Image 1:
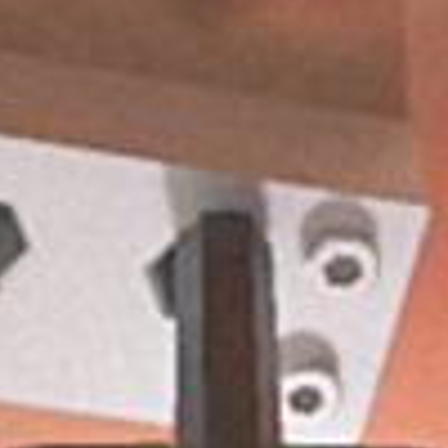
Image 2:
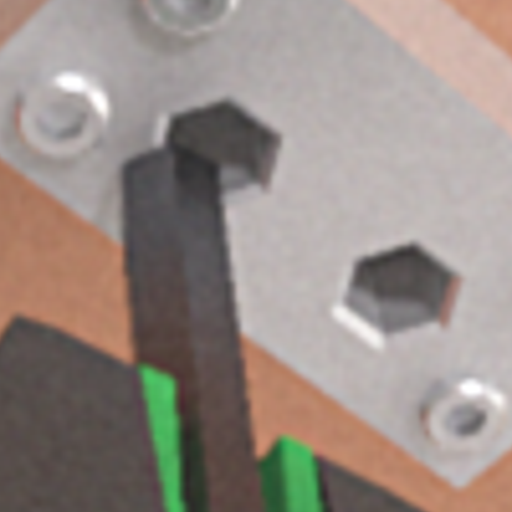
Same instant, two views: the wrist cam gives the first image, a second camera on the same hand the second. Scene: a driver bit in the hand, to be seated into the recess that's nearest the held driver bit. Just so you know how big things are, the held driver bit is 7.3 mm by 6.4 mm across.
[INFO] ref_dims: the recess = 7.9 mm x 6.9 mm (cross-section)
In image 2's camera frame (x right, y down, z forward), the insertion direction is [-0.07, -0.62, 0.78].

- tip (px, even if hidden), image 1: [224, 244]
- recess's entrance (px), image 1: [202, 278]
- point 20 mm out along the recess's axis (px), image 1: [213, 438]
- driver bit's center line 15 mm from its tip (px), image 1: [227, 359]
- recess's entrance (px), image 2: [214, 156]
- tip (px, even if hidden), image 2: [168, 183]
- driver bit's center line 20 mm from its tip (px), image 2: [187, 372]
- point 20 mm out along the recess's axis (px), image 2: [229, 337]
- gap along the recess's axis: 0.3 mm
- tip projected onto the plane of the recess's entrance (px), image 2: [168, 181]
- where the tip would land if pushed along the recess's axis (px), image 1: [224, 242]
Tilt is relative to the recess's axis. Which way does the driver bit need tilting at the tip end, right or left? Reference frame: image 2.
Right
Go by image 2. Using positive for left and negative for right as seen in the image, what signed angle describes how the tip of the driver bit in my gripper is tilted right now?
2°
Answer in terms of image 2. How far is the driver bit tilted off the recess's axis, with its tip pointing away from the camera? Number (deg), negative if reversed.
-1
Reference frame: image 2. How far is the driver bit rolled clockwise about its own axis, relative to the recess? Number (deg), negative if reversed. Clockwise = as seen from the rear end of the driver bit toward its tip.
-10
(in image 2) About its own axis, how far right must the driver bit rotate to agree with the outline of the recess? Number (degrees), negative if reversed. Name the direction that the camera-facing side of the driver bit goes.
10
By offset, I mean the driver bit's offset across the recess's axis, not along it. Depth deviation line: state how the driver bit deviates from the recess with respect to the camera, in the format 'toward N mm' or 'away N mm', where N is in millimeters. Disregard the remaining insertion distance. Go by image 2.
away 1.7 mm
